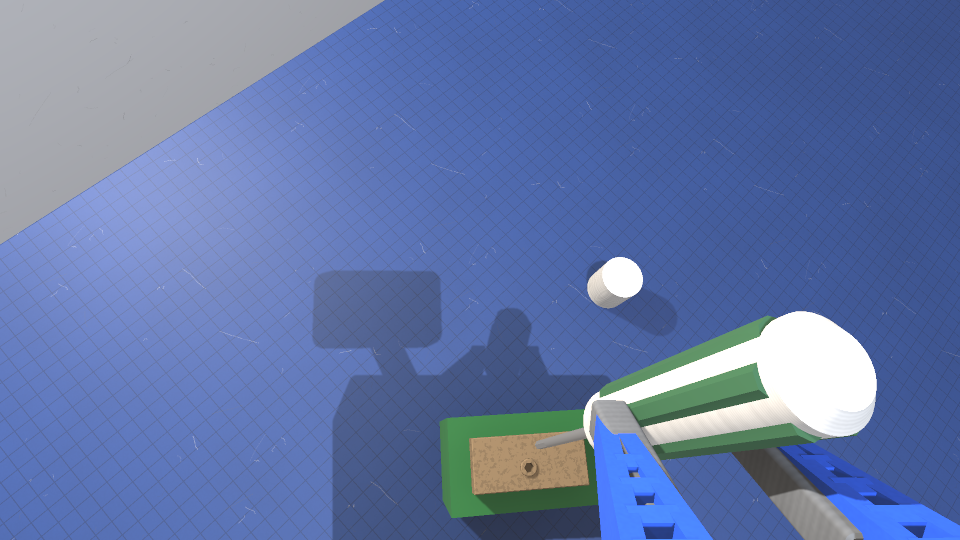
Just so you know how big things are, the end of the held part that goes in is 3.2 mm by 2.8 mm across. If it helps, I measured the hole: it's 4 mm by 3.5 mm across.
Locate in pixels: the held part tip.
[538, 445]
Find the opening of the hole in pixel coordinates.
[529, 467]
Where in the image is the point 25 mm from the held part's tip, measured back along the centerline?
[565, 438]
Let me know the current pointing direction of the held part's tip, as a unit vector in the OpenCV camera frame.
[-0.24, 0.39, 0.89]
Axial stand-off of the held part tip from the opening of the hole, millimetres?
Unclear when looking along the axis: about 13 to 36 mm. A side view would help.
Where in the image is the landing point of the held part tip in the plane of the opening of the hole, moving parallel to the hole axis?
[526, 444]
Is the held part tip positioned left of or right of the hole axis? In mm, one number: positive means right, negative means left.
-1
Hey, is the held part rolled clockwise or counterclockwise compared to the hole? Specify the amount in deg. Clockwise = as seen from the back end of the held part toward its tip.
Unclear from this view: probably between 28° clockwise and 2° counterclockwise. I'd look again from closer, or from another side.
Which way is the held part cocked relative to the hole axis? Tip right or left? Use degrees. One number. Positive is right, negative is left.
-6
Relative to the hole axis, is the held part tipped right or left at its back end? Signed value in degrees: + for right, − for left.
6
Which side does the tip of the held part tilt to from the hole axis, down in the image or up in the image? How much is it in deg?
6° down
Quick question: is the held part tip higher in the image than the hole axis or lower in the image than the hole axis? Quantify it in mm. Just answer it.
9 mm higher
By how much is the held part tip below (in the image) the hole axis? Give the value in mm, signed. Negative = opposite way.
-9
